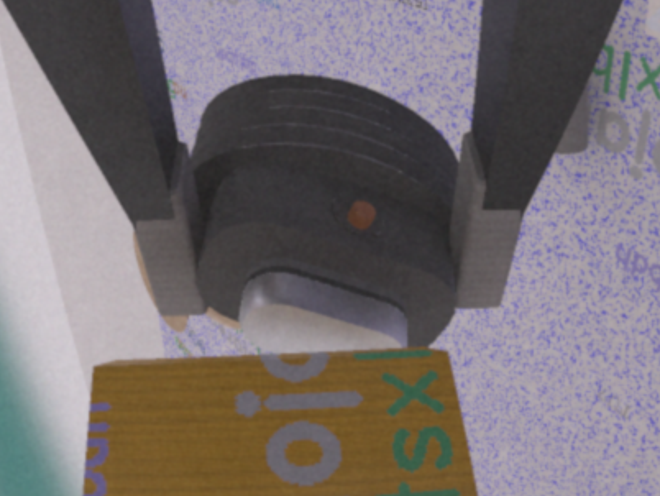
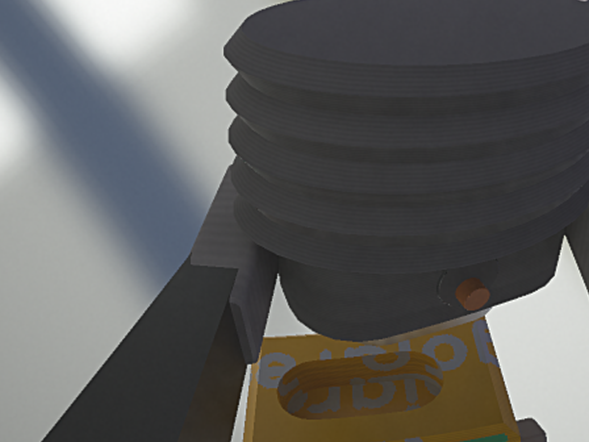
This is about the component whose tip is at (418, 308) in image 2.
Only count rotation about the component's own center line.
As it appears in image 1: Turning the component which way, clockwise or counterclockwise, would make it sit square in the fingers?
counterclockwise
